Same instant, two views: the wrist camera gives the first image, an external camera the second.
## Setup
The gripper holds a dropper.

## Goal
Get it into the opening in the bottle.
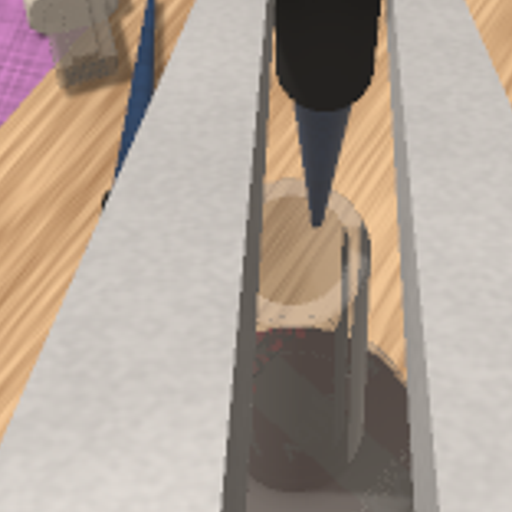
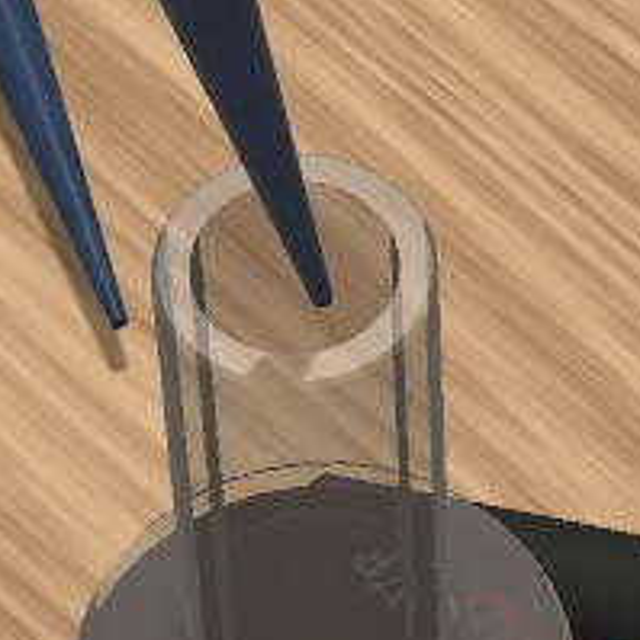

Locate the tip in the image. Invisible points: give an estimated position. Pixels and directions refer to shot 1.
(316, 221)
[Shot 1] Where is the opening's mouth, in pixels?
(292, 248)
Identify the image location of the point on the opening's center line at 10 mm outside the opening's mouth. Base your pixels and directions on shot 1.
(292, 204)
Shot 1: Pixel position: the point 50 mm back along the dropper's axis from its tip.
(325, 43)
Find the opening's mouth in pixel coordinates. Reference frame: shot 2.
(294, 266)
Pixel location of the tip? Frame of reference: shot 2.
(322, 298)
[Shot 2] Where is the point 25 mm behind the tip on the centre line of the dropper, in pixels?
(236, 71)
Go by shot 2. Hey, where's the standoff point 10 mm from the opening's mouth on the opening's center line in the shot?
(288, 180)
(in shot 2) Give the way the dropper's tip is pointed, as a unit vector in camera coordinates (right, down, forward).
[0.20, 0.57, 0.79]
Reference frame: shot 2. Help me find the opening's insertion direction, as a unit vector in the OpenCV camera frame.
[0.02, 0.56, 0.83]
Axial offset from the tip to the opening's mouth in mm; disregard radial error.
1.4 mm
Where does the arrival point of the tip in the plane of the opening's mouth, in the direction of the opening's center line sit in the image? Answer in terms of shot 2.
(323, 310)
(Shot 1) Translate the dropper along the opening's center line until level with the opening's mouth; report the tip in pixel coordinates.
(316, 227)
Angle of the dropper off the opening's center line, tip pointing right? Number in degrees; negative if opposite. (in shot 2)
10
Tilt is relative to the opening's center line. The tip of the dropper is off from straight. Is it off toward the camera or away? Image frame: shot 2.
toward
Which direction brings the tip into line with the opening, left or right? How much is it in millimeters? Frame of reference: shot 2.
left, 1.7 mm
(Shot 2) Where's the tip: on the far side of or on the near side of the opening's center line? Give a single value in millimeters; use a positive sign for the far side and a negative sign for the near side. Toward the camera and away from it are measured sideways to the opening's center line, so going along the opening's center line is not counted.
-3.6
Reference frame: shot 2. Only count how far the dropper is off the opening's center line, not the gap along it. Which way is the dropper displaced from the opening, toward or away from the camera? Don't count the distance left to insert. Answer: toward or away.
toward
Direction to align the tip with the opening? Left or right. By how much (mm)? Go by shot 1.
left, 2.9 mm
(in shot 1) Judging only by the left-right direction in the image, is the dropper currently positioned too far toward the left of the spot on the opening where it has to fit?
No
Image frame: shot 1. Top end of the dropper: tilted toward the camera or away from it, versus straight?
Toward
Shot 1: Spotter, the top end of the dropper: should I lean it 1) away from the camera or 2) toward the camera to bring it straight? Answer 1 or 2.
1
